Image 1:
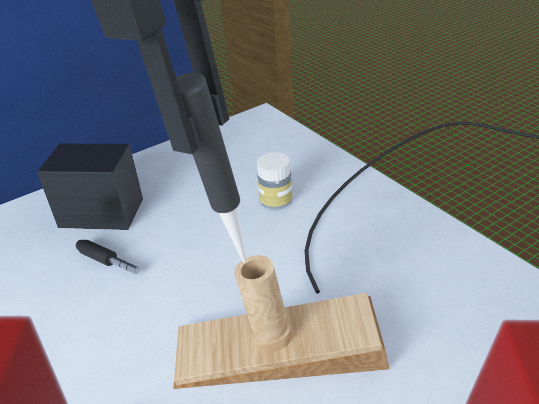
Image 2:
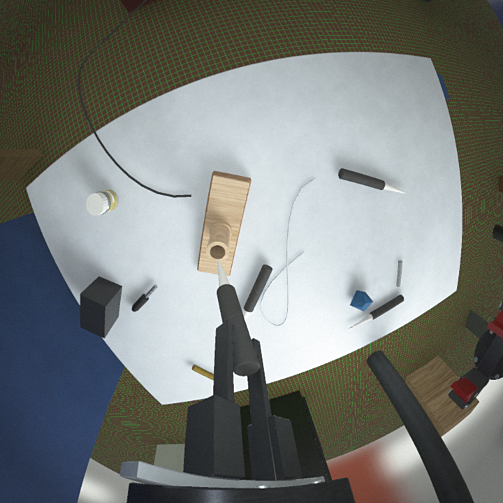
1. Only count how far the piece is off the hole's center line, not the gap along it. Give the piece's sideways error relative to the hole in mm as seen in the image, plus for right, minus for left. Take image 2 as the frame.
+2 mm

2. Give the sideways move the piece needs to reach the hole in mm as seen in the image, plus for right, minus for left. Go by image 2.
-2 mm

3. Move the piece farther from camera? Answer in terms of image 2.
No

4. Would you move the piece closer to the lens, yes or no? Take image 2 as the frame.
Yes

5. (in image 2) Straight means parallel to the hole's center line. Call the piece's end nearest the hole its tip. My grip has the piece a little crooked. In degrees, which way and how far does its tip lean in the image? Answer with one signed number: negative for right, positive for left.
10°
